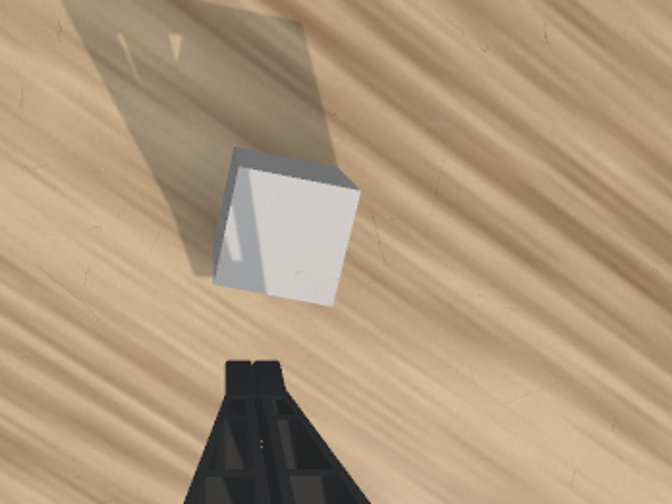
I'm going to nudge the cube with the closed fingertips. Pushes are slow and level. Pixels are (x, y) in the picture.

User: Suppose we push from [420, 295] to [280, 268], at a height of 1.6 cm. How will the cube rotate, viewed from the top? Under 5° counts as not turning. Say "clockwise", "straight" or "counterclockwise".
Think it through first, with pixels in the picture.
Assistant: In the picture, it goes mostly left.
The center of mass is at [280, 222]. Projected to the push's height, it's at [282, 228].
The push's line passes below the center of mass.
Pushing left, below the center of mass, turns it clockwise.
Answer: clockwise
